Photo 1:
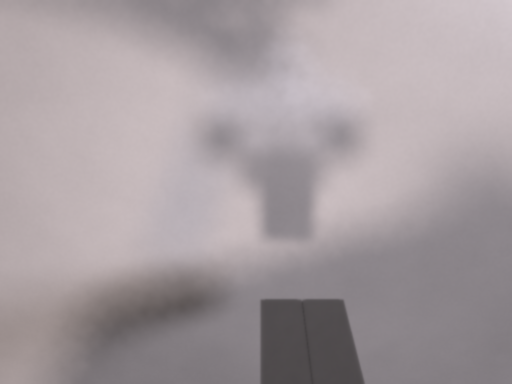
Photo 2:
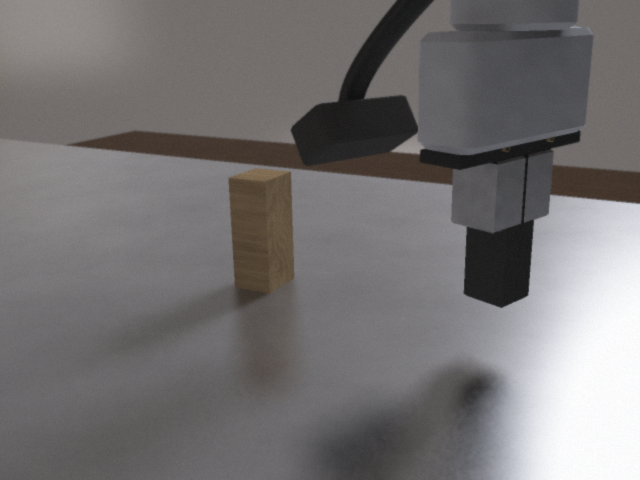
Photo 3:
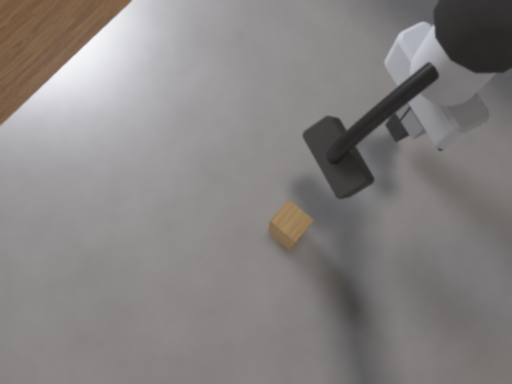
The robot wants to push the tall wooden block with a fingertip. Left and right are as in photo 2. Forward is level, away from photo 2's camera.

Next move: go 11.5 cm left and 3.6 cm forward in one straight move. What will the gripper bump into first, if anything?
Nothing
